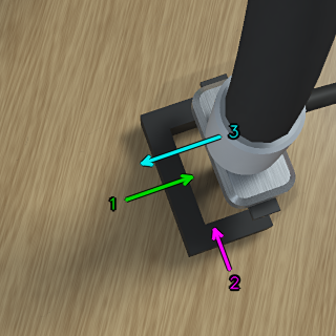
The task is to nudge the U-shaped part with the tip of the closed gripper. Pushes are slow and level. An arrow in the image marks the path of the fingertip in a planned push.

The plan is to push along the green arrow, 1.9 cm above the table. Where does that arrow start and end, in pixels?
From (126, 199) to (191, 177)

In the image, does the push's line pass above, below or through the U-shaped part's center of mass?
Through it

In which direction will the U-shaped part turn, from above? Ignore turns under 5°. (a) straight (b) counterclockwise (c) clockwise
a
